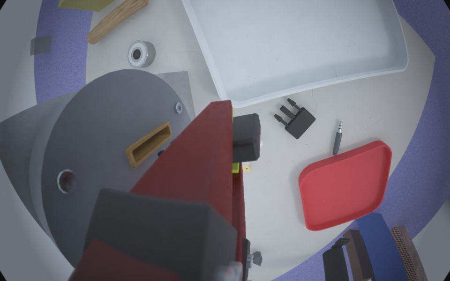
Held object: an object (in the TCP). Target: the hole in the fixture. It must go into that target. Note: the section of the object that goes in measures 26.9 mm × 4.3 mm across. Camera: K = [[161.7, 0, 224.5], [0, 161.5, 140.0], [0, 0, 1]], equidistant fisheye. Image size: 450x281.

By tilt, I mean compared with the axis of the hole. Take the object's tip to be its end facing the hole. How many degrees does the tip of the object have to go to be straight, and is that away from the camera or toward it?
3°, toward the camera
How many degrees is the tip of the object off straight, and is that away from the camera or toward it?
3°, away from the camera
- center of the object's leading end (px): (173, 144)
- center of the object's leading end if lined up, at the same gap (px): (166, 141)
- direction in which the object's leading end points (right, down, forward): [-0.95, 0.14, 0.29]
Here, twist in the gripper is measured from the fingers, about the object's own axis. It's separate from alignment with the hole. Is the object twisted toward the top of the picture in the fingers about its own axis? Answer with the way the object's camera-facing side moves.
yes
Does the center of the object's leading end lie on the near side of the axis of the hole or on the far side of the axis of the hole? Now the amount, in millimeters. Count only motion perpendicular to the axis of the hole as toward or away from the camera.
far side, 5.6 mm
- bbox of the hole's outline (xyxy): [131, 125, 170, 163]
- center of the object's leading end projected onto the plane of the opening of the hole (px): (161, 145)
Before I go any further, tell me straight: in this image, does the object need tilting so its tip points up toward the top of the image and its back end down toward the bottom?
Yes
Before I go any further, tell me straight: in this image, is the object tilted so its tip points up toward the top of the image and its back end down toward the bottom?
No
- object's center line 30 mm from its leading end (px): (241, 134)
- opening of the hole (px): (154, 141)
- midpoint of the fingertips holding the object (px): (228, 126)
